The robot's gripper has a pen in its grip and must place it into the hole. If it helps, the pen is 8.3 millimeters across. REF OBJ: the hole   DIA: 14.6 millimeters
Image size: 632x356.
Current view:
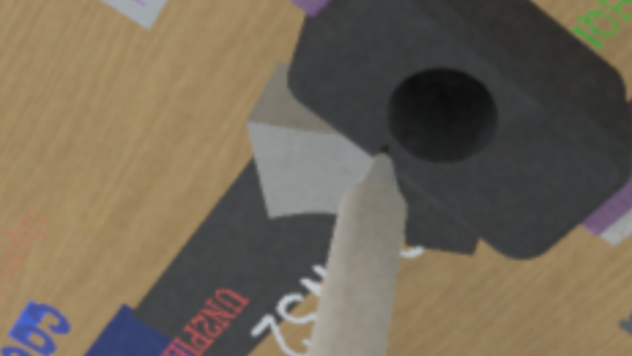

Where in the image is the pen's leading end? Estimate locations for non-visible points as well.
(384, 147)

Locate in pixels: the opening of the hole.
(442, 116)

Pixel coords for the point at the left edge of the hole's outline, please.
(387, 108)

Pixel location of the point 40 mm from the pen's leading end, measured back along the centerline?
(349, 337)

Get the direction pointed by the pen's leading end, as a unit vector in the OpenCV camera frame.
[0.16, -0.51, 0.84]

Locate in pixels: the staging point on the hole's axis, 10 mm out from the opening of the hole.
(437, 156)

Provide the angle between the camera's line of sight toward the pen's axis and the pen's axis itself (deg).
32 deg

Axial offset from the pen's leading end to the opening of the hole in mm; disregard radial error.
1.2 mm

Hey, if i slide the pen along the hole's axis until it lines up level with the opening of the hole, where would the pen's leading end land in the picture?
(385, 142)

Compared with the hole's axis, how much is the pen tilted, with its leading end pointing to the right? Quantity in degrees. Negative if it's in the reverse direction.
0

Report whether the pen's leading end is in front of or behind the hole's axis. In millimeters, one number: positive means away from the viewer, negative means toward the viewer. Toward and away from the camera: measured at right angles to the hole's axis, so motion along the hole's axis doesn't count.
5.2

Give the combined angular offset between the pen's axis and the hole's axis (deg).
0 deg
